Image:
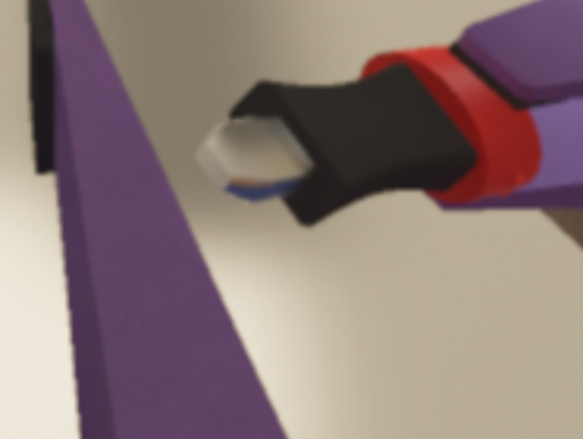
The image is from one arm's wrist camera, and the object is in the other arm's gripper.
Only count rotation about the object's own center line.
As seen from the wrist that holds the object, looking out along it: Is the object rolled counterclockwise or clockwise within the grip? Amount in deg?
Counterclockwise, 10°

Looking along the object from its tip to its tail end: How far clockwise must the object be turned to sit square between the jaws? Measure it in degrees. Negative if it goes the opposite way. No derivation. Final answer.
-10

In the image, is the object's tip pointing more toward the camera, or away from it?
Toward

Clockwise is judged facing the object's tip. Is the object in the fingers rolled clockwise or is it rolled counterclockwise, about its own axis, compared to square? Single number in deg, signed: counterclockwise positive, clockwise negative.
-10
